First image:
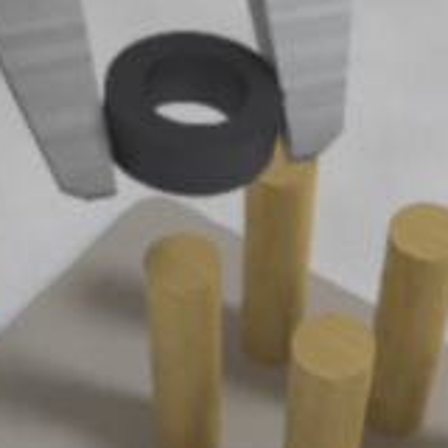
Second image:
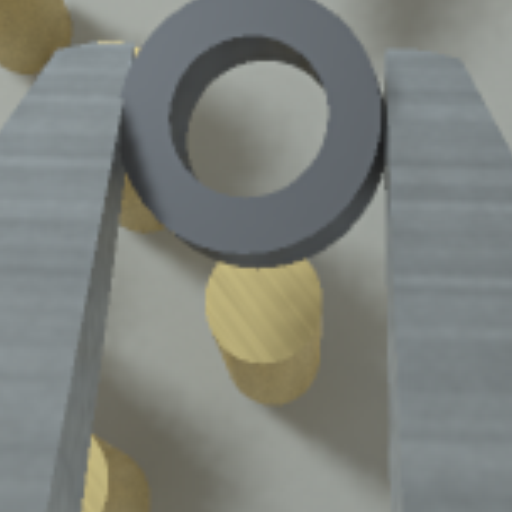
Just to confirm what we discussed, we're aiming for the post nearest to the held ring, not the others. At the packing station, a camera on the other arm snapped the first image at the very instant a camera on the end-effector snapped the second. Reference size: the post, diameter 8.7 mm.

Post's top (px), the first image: (182, 261)
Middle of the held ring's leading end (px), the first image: (188, 137)
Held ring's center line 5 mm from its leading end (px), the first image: (193, 95)
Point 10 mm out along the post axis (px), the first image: (179, 199)
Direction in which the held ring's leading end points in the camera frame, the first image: [-0.07, 0.64, 0.76]
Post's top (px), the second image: (263, 301)
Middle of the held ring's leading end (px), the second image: (262, 136)
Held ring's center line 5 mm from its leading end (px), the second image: (250, 118)
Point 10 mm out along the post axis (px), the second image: (260, 281)
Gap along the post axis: 24.9 mm
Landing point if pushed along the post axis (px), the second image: (270, 210)
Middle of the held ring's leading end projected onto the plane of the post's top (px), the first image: (192, 307)
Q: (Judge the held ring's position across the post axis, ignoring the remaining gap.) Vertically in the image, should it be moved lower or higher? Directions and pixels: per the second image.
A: Lower
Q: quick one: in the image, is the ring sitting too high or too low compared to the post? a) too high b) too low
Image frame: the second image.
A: a
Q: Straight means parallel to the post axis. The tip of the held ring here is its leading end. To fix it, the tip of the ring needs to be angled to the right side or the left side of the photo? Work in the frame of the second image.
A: It needs to be angled to the left side.
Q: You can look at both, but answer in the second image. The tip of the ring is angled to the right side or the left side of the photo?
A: It is angled to the right side.
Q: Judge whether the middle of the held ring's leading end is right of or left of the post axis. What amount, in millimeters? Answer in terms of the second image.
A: Right, 0.5 mm
